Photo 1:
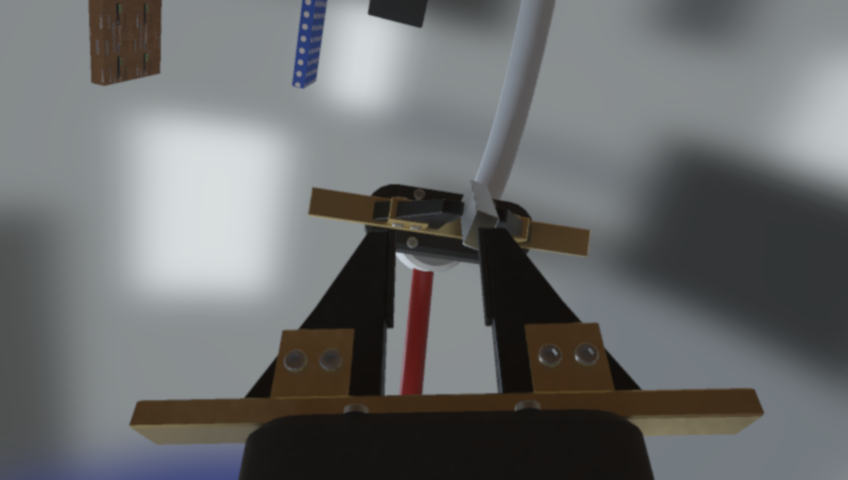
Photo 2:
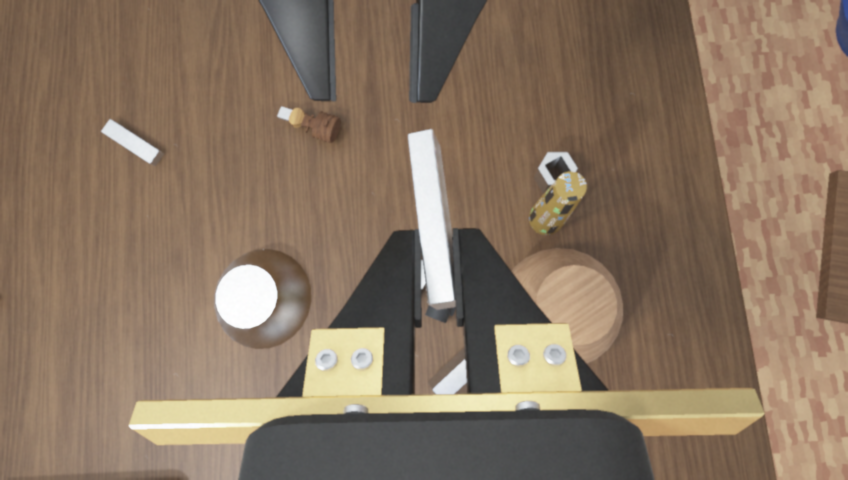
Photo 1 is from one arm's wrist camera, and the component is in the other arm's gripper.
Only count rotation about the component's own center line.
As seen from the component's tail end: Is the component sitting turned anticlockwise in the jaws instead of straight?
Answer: yes
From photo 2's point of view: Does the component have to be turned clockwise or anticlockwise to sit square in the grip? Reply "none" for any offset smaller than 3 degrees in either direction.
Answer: clockwise
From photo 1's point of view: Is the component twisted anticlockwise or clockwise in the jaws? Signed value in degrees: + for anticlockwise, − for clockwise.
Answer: -11
